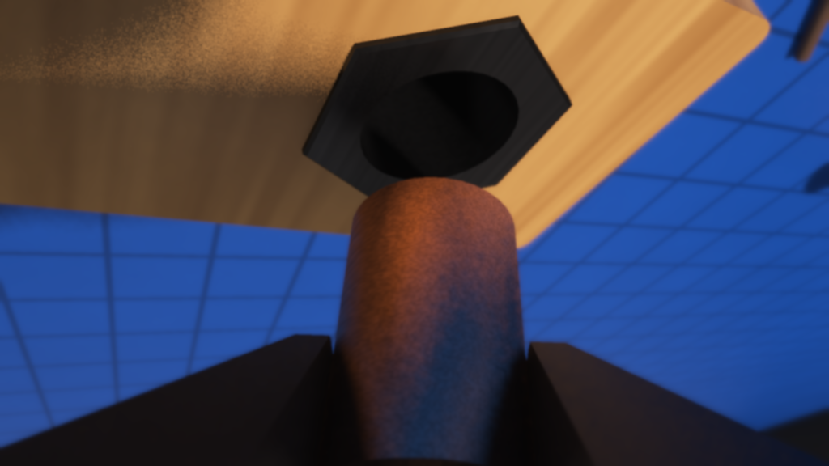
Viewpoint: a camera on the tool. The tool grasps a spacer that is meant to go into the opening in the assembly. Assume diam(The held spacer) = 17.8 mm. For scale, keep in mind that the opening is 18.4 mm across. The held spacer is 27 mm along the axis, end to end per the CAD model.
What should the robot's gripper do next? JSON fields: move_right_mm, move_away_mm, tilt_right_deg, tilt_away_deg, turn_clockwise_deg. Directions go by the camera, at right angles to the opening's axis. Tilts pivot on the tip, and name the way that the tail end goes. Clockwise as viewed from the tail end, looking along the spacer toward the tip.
{"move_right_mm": 3.7, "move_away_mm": -2.8, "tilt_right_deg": 12, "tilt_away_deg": 12, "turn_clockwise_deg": 0}
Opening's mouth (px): (440,131)
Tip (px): (432,235)
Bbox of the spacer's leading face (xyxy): [351, 178, 514, 281]
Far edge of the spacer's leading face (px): (443,281)
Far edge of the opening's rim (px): (450,176)
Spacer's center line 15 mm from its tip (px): (429,360)
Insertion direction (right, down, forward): [-0.19, -0.85, 0.50]
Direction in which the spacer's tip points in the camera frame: [0.04, -0.77, 0.64]
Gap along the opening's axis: 11.3 mm
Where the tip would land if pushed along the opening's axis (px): (413,154)
